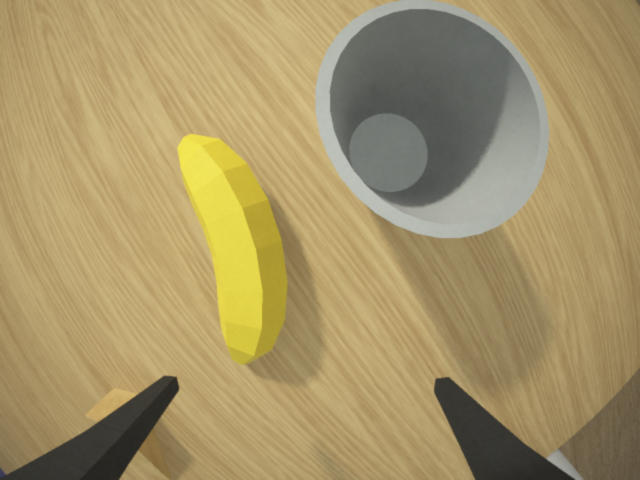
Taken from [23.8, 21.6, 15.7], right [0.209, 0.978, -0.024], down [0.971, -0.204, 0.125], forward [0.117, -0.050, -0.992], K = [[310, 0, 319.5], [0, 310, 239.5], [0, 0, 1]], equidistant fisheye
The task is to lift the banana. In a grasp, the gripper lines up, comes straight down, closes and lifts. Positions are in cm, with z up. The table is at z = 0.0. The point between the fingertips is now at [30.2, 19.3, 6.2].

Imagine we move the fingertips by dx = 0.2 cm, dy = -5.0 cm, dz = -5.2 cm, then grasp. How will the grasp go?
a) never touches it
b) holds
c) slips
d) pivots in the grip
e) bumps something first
c

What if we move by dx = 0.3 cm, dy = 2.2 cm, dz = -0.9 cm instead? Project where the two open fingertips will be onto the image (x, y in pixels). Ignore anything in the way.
[236, 373] and [477, 363]

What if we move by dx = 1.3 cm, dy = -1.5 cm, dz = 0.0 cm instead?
[161, 407] and [399, 418]

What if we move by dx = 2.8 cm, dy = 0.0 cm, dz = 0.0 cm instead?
[203, 435] and [436, 435]
